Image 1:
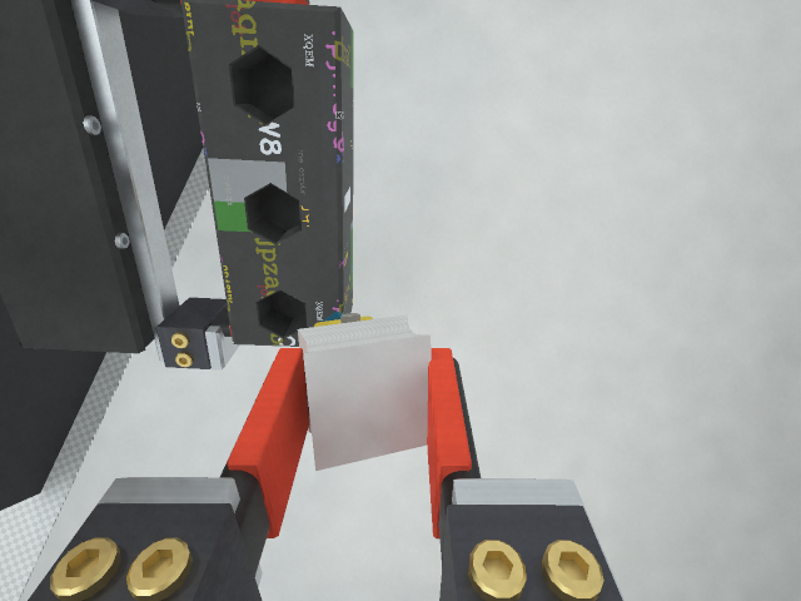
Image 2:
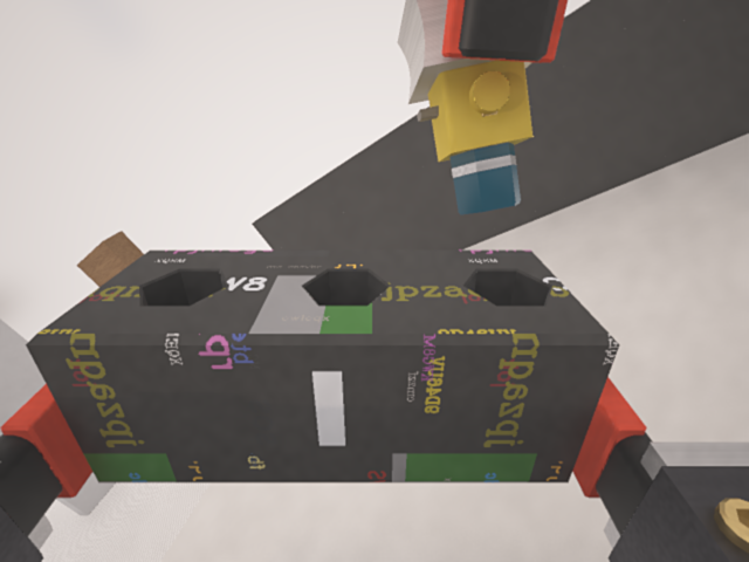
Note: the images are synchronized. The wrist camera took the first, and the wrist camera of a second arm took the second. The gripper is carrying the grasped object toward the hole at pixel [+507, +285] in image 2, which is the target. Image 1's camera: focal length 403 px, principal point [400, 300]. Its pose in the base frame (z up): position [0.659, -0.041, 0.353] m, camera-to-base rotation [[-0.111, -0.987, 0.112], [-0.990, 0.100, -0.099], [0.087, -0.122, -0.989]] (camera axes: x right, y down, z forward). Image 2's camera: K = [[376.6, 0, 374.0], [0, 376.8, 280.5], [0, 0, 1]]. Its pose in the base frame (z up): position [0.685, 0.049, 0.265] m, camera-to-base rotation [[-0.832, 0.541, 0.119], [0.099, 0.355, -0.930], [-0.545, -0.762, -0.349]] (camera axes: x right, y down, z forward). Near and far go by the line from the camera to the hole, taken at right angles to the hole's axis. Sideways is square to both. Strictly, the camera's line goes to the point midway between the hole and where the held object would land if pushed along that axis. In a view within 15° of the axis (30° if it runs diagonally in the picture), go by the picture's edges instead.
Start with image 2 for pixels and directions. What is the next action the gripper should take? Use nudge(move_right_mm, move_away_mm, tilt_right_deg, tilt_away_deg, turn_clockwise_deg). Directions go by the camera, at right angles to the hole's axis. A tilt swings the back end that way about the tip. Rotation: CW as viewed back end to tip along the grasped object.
nudge(6.0, -17.6, 16, -12, 3)
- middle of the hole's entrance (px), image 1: [282, 315]
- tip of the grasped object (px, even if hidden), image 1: [337, 333]
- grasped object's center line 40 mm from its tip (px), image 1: [370, 397]
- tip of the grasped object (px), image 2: [489, 209]
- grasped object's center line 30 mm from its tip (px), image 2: [470, 67]
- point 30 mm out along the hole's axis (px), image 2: [539, 118]
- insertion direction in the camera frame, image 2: [0.00, 0.89, 0.46]
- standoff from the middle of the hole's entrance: 10 mm
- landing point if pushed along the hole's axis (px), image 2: [484, 248]
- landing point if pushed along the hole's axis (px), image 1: [341, 317]
